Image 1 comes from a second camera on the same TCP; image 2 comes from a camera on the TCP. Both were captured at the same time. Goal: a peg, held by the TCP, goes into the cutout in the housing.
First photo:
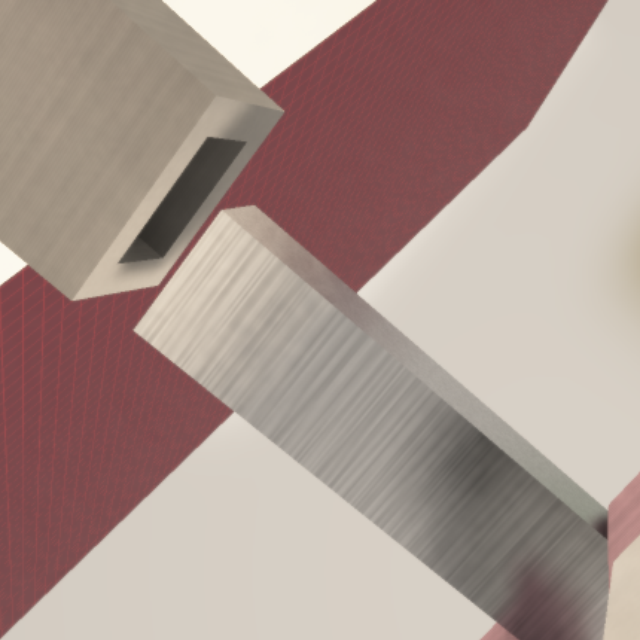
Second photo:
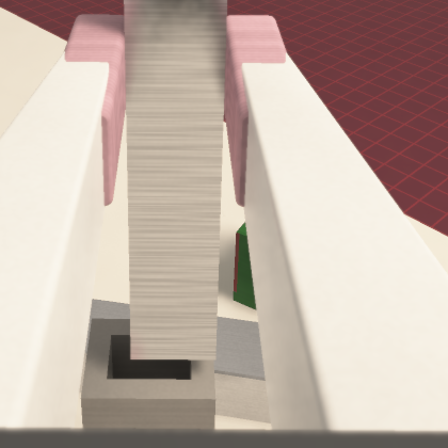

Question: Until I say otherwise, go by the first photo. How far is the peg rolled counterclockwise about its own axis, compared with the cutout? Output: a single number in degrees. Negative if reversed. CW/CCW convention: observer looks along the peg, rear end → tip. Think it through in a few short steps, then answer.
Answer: Across its tip, its midline runs from [153, 322] to [238, 207]
Matched to the cutout, that would run from [153, 322] to [238, 207]
So it's rolled about 0°
Final answer: 0

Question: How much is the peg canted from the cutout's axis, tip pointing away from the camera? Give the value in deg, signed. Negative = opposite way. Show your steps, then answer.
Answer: If it were straight, the peg would be seen about 76° from end-on
It's seen about 79° from end-on
Its rear end leans 79 - 76 = 3° away from the camera, so its tip points toward the camera
Final answer: -3

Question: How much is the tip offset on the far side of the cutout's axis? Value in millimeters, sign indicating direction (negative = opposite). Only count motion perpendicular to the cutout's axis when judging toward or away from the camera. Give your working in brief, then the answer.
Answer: The first photo: tip at [195, 266], cutout at [183, 201]
The second photo: tip at [173, 338], cutout at [149, 356]
Let g be the gap along the axis, d the offset away from the first photo's camera, and s the offset downward in the first photo
s ≈ 4.7 mm
In the first photo it looks 5.2 mm out along the axis: 0.96 g + 0.28 d - 0.01 s = 5.2
In the second photo it looks 3.3 mm out along the axis: 0.68 g + 0.69 d - 0.24 s = 3.3
Solving: g = 5.0 mm, d = 1.4 mm
Final answer: 1.4

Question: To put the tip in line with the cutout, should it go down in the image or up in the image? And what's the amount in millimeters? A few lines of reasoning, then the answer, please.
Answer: Tip at [195, 266], cutout at [183, 201]
Gap along the axis ≈ 5.0 mm
Pushed straight in, it lands at [159, 235]
Its miss has a component of 41.8 px down in the image
Scale that way ≈ 8.85 px/mm
Offset = 41.8 / 8.85 = 4.7 mm
Final answer: up, 4.7 mm
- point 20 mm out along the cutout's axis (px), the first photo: [324, 323]
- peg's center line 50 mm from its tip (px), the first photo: [526, 542]
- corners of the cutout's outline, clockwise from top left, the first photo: [207, 136], [247, 141], [163, 258], [117, 263]
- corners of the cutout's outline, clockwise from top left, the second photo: [111, 334], [190, 335], [191, 379], [106, 378]
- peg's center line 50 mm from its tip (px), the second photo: [174, 125]
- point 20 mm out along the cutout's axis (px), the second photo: [149, 282]
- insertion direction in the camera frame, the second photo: [0.00, 0.91, 0.41]
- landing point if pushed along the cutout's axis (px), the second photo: [173, 356]
